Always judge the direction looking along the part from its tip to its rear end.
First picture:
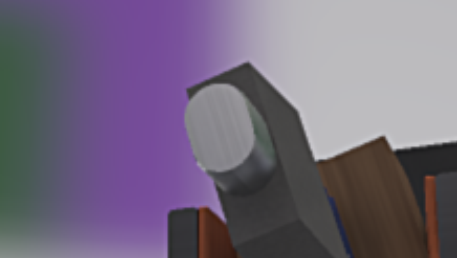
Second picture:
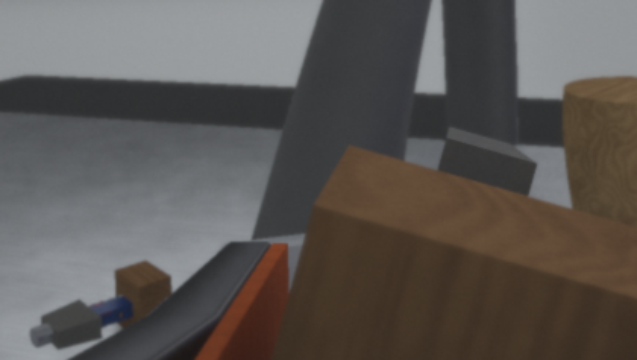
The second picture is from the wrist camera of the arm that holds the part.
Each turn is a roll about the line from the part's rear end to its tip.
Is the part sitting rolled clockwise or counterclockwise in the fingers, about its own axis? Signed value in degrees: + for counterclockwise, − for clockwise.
+16

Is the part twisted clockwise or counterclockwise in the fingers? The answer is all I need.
Counterclockwise

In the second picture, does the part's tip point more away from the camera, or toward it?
Away
